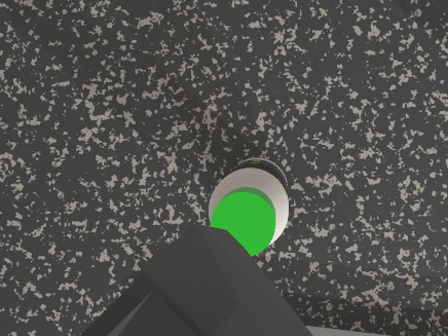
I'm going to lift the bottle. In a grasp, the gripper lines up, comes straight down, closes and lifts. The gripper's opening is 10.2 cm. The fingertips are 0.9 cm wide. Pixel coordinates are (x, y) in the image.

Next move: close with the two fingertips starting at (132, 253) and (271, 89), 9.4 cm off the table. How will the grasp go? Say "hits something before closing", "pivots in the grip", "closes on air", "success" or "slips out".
closes on air
